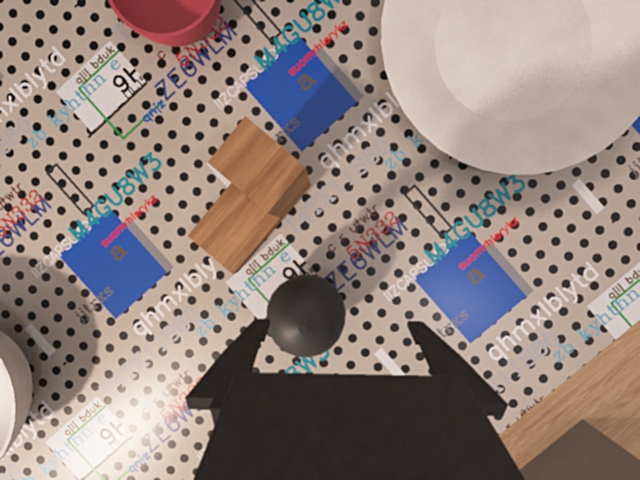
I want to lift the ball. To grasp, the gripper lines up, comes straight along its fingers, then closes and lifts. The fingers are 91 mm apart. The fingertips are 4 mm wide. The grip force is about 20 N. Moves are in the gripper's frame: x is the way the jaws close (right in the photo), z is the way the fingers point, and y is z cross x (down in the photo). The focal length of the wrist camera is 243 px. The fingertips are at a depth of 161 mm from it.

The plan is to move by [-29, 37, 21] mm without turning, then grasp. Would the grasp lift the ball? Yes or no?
No

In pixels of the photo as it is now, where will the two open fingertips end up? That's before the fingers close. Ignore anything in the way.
[242, 339] and [355, 341]

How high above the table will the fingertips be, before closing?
39 mm
